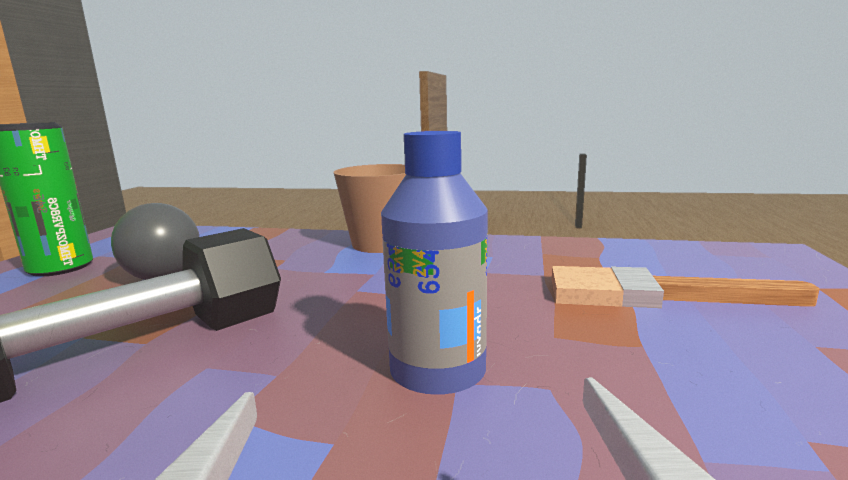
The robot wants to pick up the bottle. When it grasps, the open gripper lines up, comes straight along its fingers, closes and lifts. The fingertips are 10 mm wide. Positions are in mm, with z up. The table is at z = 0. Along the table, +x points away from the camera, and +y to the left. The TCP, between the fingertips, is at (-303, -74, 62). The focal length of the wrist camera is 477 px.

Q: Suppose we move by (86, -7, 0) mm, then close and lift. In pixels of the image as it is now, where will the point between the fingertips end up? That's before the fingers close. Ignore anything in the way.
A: (437, 284)

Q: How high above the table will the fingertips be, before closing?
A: 62 mm

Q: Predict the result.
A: The fingers miss it, and close on air.

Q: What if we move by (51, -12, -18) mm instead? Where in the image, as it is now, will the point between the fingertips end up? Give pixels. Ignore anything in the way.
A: (451, 359)

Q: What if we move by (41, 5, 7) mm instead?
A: (406, 312)

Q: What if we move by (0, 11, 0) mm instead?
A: (381, 398)

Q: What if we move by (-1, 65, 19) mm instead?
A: (181, 347)
